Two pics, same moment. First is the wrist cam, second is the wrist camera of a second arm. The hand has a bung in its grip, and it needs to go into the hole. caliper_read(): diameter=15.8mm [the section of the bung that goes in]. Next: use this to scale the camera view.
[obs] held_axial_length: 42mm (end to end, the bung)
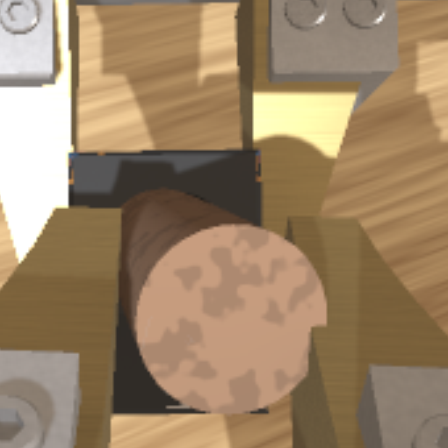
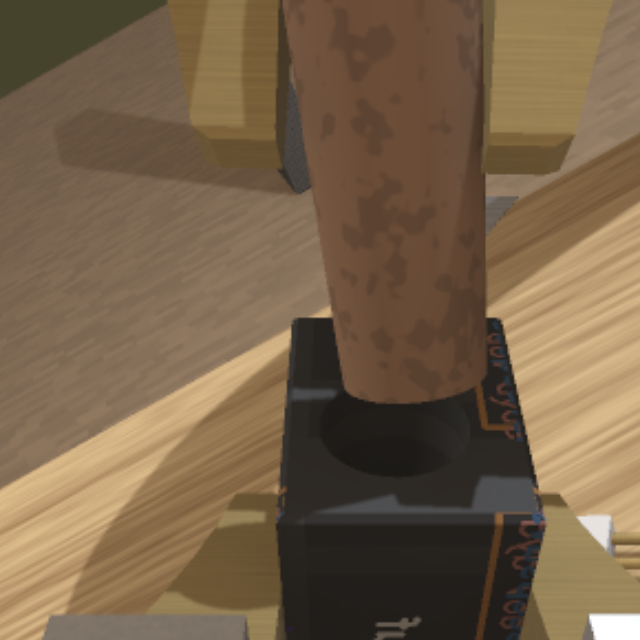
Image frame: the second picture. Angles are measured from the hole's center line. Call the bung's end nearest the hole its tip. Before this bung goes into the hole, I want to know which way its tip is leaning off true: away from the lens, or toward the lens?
Toward the lens
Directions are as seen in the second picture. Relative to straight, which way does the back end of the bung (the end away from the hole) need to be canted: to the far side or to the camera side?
Camera side
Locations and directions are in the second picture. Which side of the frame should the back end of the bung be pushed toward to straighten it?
Right
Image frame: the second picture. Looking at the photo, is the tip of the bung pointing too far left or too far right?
It's pointing too far right.
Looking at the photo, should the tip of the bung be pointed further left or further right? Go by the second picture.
It should be pointed further left.
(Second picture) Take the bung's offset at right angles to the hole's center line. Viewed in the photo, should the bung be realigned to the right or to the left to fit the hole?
Left
